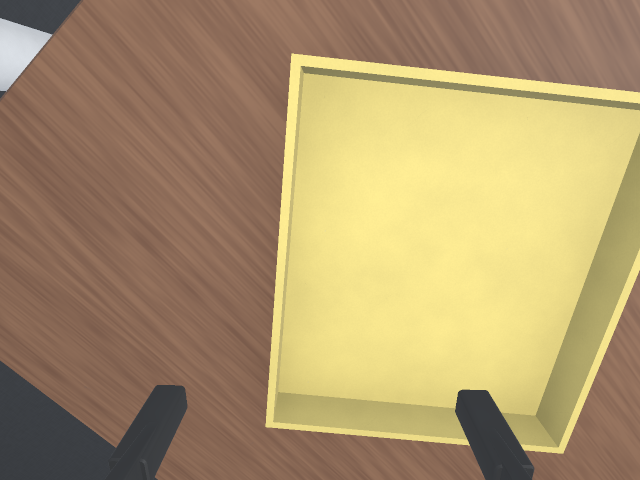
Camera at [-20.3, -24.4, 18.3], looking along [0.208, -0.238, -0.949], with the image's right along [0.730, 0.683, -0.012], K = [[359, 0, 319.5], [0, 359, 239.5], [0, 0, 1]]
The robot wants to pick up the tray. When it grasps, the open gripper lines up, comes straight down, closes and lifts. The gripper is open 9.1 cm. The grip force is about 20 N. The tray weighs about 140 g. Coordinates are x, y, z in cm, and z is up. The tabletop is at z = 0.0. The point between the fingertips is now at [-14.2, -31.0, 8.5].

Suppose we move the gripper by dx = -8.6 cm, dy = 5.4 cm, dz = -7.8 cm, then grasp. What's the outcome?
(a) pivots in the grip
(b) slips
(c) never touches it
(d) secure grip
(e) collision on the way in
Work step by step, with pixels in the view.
Open fingertips: [167, 100] and [365, 101]
Their height above the table: 0.6 cm
Way in: clear.
The fingers overlap it by 2.0 cm from their tips.
Width at the pads: 0.3 cm
Once gripped, the pads press on it head-on.
Weight: about 140 g
Center of mass: [439, 273], 11.4 cm horizontally from the middle of where it's gripped
The pads can hold that.
Answer: d
